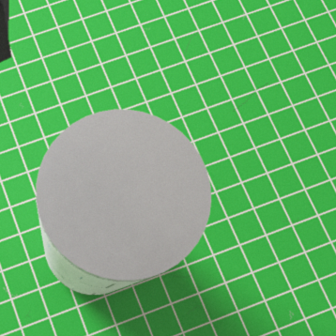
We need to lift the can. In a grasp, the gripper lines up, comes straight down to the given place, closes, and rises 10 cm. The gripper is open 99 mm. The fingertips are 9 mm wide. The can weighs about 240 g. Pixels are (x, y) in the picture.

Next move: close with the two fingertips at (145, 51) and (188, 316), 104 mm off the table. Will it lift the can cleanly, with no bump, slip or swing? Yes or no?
No
